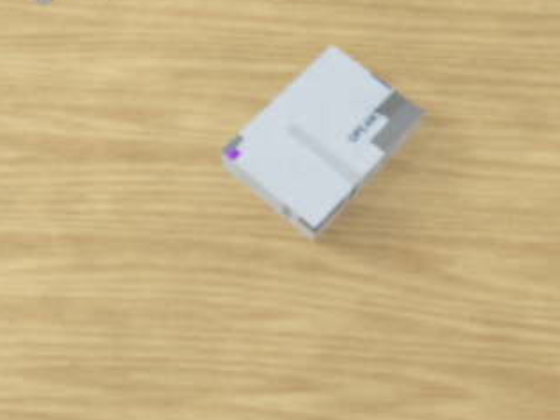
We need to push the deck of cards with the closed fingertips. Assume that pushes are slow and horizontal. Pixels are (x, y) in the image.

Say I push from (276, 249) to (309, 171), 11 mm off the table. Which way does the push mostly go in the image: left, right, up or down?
up

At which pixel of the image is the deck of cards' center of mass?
(323, 138)

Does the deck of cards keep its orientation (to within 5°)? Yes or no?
Yes
